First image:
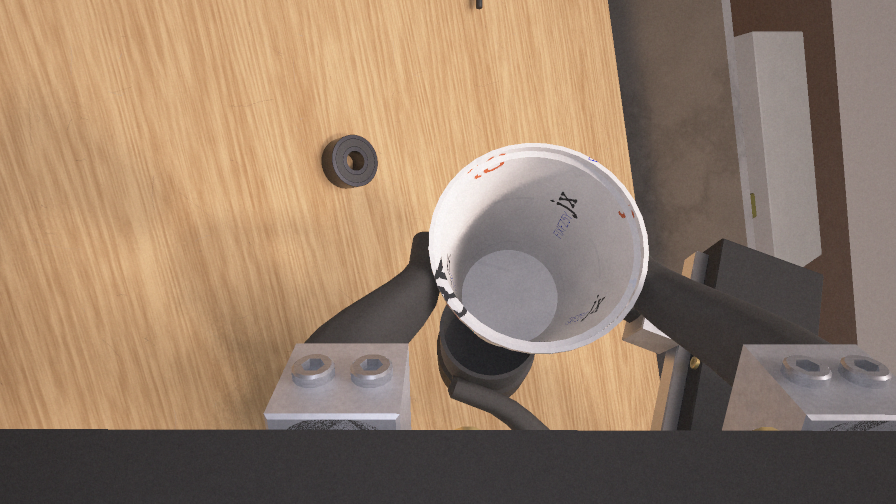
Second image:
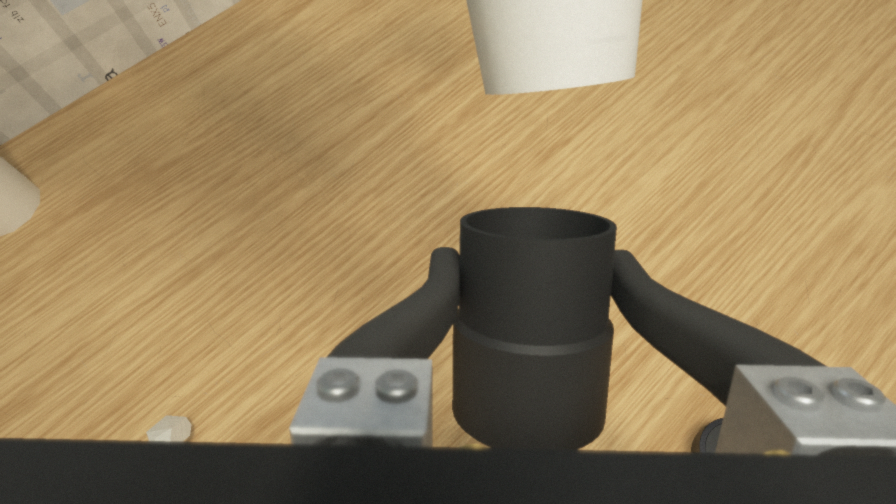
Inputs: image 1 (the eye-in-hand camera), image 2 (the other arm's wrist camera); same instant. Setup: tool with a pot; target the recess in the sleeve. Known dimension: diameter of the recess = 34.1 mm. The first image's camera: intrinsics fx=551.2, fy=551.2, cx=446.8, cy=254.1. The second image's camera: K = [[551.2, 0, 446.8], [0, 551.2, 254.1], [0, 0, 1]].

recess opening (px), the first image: [490, 328]
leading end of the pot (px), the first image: [509, 296]
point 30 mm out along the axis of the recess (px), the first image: [496, 302]
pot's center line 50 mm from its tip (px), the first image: [533, 251]
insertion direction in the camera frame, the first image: [0.00, 0.40, 0.92]
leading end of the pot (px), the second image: [557, 85]
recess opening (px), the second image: [536, 221]
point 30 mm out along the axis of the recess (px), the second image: [543, 91]
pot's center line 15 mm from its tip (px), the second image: [553, 11]
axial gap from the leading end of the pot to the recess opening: 31.3 mm
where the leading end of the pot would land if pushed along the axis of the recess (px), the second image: [549, 224]
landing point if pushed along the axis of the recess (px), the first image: [500, 324]
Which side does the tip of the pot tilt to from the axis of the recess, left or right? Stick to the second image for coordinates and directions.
right
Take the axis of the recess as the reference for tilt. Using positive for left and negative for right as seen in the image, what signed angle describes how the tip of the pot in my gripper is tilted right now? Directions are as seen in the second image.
-7°
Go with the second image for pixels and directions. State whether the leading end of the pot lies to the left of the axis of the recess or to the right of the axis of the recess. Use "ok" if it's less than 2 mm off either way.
right
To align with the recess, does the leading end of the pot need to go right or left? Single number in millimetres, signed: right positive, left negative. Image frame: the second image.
-3.1
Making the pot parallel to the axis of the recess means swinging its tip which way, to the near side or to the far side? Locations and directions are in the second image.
near side
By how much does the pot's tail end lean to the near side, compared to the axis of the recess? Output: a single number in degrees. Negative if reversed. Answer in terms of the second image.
+4
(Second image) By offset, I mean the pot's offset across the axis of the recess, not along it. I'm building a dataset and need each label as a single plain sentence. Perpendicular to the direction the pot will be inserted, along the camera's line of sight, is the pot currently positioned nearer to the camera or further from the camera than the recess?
It is positioned nearer to the camera.
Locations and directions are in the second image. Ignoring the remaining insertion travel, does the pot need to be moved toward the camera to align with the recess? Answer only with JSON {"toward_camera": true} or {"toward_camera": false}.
{"toward_camera": false}
